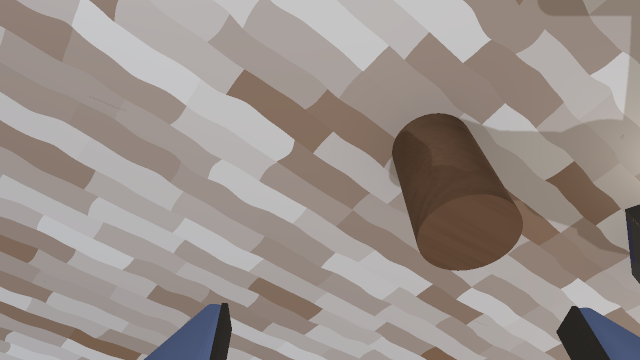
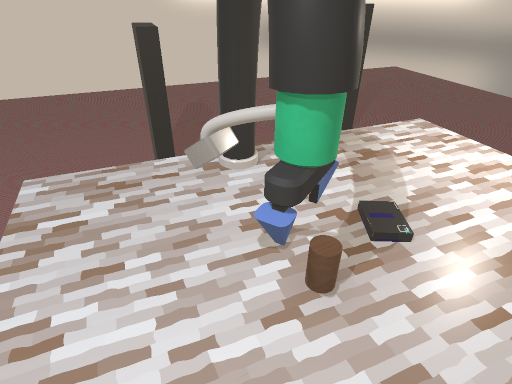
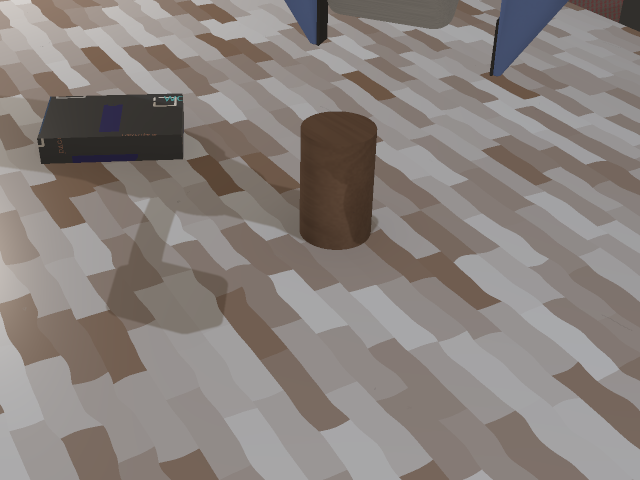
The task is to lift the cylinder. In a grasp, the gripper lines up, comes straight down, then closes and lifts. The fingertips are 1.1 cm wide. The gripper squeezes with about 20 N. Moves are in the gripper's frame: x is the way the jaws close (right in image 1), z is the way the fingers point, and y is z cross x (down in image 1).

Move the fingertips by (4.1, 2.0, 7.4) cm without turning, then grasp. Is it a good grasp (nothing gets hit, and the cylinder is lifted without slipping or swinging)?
Yes.

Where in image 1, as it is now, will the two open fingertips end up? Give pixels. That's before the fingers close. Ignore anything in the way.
(361, 194) and (554, 198)
